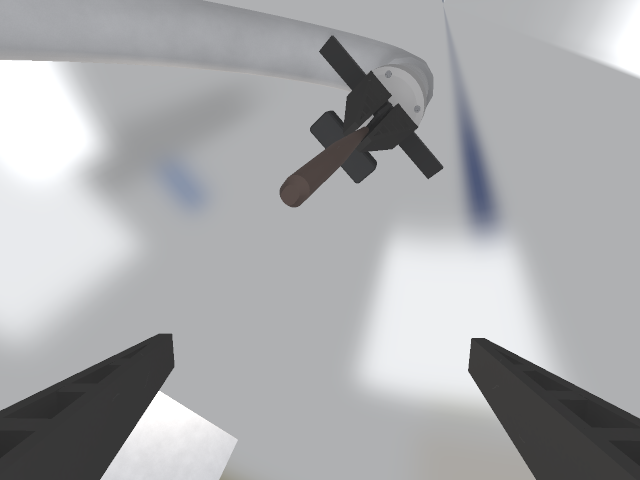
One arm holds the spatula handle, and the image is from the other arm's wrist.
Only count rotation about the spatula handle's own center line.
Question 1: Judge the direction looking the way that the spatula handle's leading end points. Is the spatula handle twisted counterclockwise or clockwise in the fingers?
Clockwise

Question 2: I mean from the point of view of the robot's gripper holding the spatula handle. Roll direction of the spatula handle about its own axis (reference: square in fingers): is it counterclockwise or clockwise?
Clockwise
